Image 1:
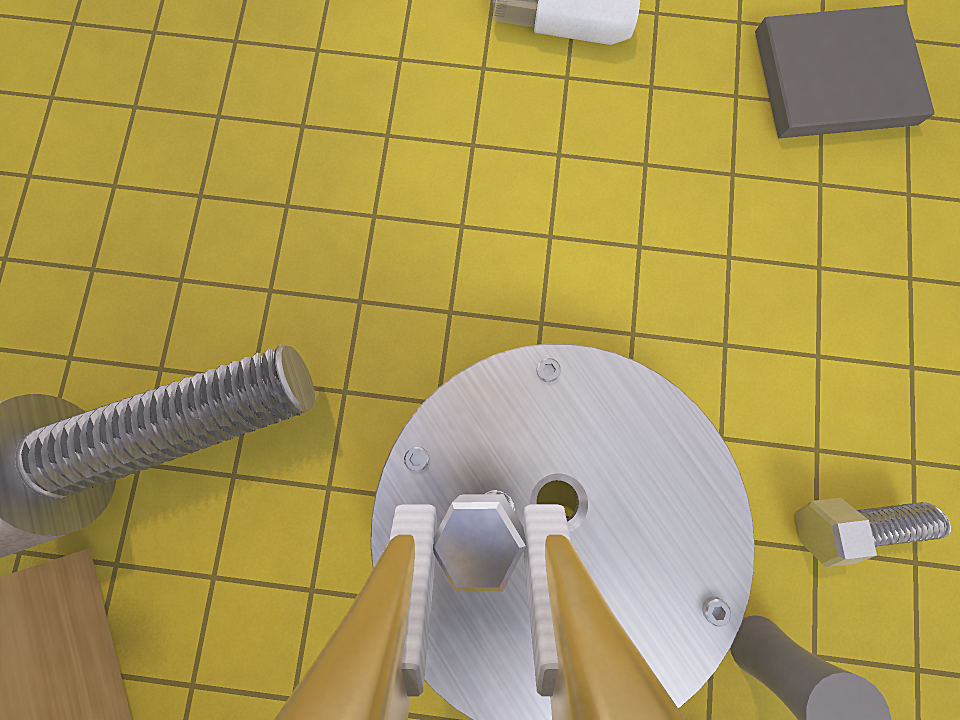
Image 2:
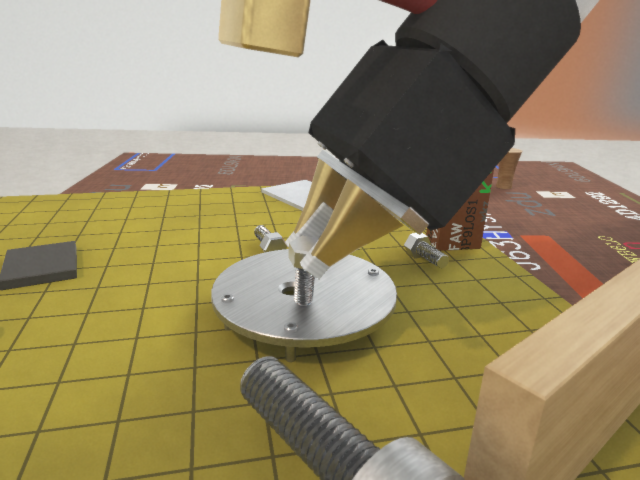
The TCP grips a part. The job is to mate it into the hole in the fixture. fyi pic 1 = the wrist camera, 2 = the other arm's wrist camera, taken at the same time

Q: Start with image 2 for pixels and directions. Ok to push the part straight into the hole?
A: No. Tilt the part's back end 3 degrees to the left and 8 degrees further from the camera, pivoting on its tip. Move the part 6.0 mm to the left and 15.6 mm further from the camera. Then guide it straight in.
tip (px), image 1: (495, 509)
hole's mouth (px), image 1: (559, 503)
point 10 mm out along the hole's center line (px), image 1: (566, 511)
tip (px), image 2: (303, 300)
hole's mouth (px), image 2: (292, 288)
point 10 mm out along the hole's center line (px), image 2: (292, 271)
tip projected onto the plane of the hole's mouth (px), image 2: (303, 303)
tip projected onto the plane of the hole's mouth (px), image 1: (495, 508)
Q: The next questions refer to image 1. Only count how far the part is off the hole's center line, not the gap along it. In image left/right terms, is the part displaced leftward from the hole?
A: Yes
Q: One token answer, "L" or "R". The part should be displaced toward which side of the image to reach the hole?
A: R
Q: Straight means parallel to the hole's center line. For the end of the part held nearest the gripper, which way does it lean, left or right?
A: left
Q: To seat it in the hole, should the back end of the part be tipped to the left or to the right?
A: right
